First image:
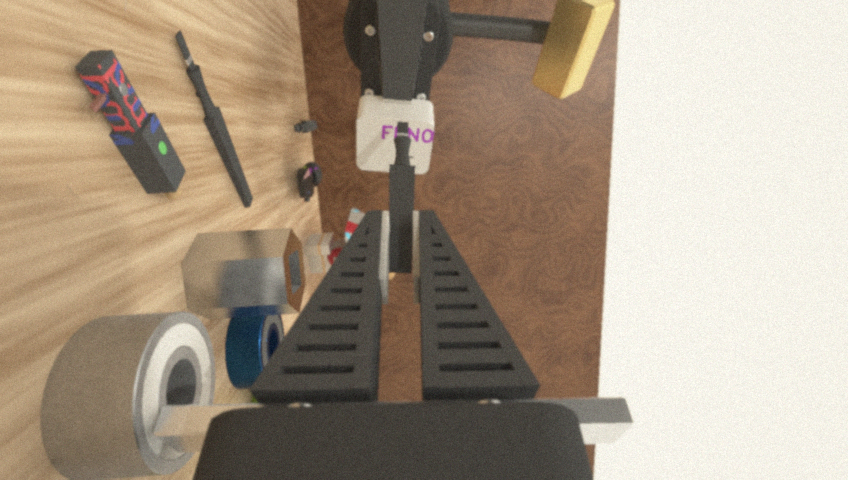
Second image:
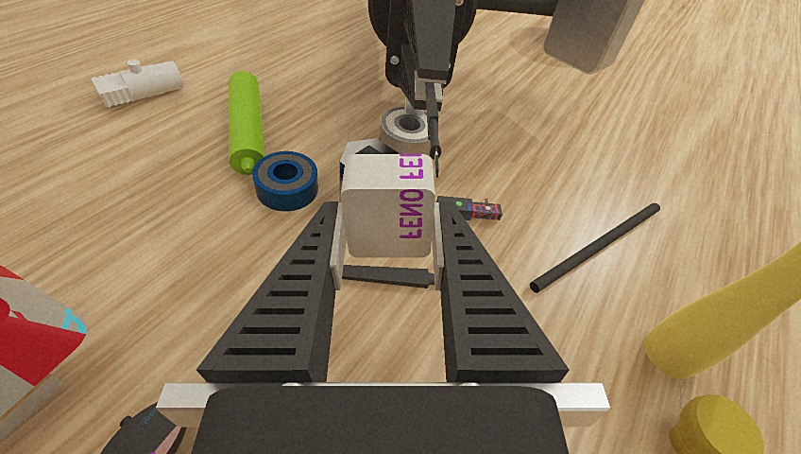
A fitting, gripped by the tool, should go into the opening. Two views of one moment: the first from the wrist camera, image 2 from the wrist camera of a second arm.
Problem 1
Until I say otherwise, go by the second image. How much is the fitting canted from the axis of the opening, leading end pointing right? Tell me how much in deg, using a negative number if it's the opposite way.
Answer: 0.0

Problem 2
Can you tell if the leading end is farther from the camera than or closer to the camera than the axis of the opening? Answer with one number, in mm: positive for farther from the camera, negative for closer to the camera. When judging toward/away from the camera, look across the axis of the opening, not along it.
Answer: 4.2

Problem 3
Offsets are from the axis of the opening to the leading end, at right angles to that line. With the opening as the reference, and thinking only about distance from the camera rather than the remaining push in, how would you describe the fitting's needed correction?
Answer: Closer to the camera

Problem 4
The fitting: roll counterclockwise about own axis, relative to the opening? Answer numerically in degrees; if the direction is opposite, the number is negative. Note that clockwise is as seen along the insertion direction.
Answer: 1.2

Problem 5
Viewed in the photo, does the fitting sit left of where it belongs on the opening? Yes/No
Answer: No

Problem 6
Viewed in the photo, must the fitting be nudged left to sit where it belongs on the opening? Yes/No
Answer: Yes

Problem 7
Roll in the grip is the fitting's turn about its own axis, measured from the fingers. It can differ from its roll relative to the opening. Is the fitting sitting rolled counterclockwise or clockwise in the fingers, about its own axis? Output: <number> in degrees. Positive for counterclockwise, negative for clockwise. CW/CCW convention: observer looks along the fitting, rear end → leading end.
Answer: -4.5
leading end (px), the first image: (402, 122)
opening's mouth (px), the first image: (407, 157)
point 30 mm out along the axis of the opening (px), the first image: (407, 205)
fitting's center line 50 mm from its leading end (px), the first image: (401, 214)
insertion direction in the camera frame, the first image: [-0.02, -0.74, 0.67]
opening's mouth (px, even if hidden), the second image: (375, 177)
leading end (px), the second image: (437, 173)
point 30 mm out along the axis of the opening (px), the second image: (378, 124)
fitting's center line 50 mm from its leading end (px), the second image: (430, 96)
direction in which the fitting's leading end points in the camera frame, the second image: [0.00, 0.74, -0.67]
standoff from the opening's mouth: 6.3 mm
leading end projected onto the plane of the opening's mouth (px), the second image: (438, 185)
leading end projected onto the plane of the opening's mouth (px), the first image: (403, 113)

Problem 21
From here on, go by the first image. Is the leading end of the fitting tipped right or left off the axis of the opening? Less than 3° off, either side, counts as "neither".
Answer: neither
